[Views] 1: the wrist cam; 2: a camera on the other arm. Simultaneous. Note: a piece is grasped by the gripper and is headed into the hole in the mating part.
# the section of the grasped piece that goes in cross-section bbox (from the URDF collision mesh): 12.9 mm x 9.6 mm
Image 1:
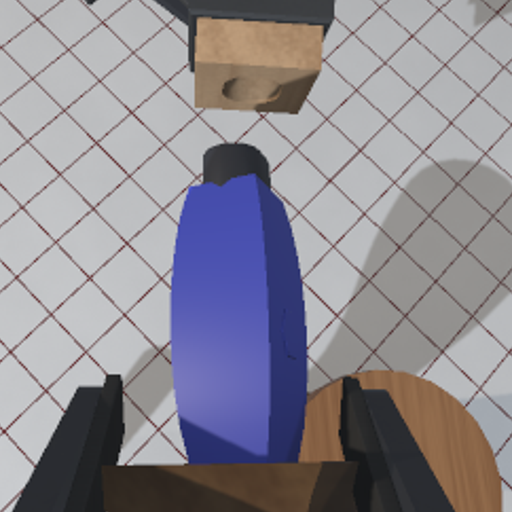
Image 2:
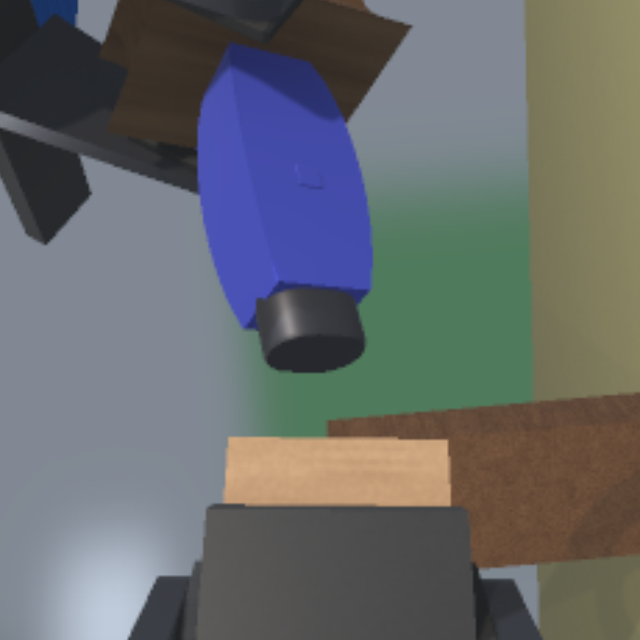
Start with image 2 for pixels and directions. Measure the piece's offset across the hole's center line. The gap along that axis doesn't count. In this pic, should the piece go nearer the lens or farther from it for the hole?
Farther
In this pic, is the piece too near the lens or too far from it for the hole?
Too near
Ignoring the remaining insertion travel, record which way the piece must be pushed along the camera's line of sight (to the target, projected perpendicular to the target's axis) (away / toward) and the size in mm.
Away, 2.2 mm
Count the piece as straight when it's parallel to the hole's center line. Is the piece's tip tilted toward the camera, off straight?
Yes.
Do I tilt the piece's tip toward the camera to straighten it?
No.
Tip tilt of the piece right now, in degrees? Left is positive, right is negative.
-12°
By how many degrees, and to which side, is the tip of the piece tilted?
12° to the right
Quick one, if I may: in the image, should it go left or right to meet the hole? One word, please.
right
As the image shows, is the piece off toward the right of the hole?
No
